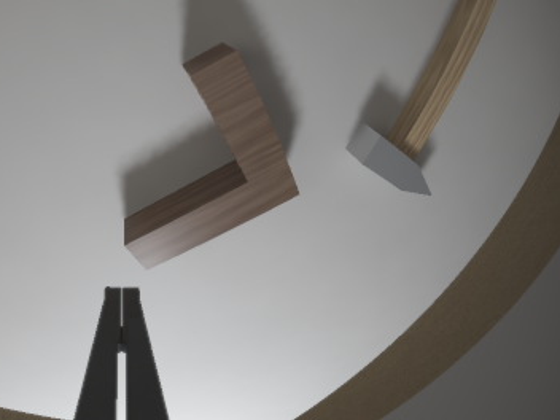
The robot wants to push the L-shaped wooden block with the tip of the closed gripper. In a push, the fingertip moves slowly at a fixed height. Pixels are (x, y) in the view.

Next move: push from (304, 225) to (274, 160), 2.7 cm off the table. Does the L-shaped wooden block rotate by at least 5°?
Yes
